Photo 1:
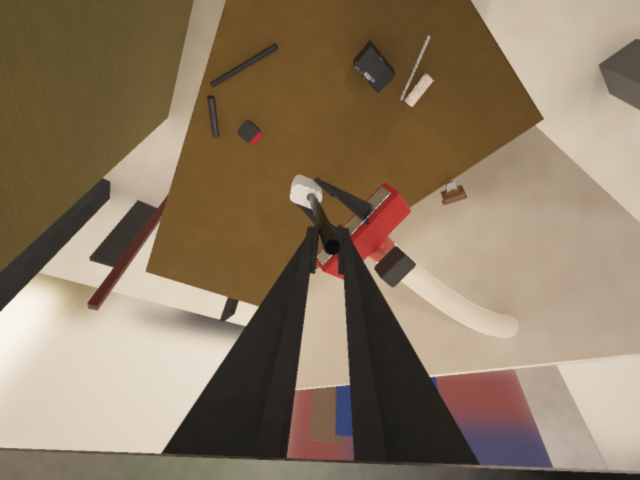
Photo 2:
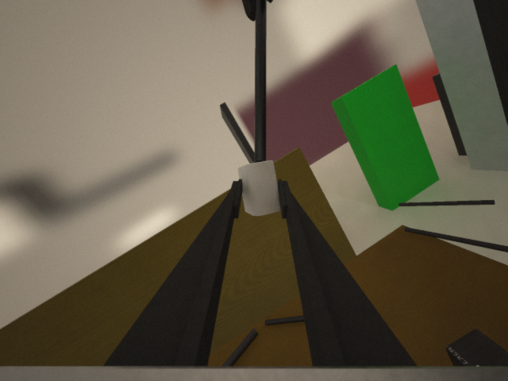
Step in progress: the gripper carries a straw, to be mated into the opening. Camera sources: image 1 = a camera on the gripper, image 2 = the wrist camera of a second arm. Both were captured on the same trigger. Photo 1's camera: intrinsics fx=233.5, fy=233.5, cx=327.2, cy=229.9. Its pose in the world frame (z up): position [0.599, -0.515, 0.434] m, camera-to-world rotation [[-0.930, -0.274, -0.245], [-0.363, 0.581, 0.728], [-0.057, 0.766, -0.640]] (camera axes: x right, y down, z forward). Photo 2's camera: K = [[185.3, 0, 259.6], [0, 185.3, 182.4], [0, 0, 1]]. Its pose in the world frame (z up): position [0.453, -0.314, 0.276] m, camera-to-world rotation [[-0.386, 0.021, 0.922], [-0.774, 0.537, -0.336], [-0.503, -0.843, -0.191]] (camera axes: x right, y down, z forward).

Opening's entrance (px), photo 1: (310, 197)
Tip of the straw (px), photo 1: (312, 197)
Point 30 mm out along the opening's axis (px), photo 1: (311, 209)
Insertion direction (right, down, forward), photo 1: [-0.09, -0.49, 0.87]
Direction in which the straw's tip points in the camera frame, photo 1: [-0.13, -0.30, 0.94]
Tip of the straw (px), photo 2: (260, 161)
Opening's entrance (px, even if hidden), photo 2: (258, 163)
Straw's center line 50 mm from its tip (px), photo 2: (260, 88)
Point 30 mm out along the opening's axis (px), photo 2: (250, 118)
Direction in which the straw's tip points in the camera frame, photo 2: [0.00, 1.00, -0.05]
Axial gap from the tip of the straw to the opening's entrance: 0.9 mm
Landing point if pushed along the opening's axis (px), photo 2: (260, 162)
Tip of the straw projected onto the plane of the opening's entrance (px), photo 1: (312, 196)

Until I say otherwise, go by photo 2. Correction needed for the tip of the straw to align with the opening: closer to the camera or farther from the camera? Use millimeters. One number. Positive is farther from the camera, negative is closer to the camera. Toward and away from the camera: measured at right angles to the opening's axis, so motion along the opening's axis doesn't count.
0.6

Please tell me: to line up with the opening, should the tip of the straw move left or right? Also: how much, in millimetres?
Left, 1.3 mm

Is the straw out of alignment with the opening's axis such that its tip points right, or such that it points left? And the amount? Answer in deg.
Left, 10 degrees

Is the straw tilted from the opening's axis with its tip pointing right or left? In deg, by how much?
Left, 10 degrees

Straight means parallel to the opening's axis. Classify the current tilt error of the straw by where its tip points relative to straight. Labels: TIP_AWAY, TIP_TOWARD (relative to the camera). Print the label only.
TIP_TOWARD

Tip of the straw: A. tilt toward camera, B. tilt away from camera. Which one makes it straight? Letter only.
B

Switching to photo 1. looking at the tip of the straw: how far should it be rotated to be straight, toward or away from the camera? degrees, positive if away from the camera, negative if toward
-11°
